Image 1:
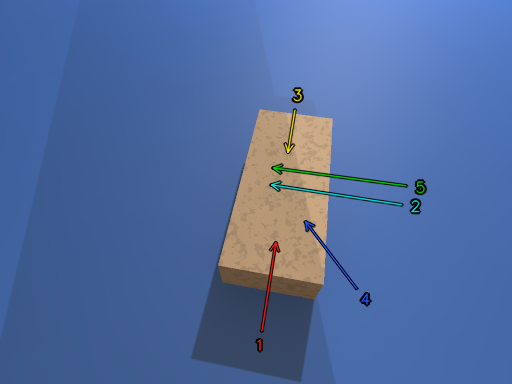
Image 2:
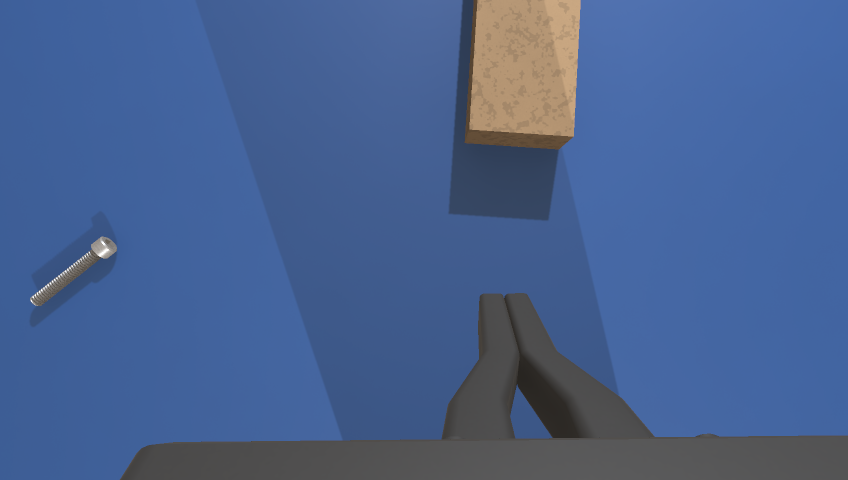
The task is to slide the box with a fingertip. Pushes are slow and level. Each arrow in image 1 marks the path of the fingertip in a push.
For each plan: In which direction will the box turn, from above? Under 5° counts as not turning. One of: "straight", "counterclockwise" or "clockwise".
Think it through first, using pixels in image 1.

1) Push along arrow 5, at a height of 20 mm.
Center of mass: (283, 191)
Path: (406, 185) to (273, 168)
Looking along the push, its line passes 10 mm right of the center of mass.
Pushing on the right turns it counterclockwise.
Answer: counterclockwise
